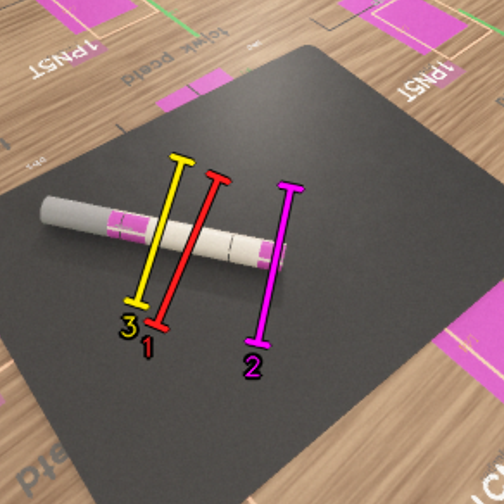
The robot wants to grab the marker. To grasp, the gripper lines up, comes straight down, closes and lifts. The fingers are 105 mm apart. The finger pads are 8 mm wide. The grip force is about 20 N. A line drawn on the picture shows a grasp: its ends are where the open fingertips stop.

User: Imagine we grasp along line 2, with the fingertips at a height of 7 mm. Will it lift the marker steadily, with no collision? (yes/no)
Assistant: yes
